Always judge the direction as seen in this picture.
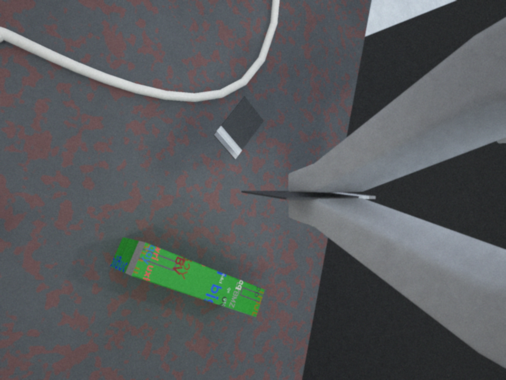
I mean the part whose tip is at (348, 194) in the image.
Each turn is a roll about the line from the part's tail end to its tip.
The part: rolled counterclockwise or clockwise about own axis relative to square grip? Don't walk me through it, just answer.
clockwise
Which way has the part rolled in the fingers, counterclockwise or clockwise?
clockwise
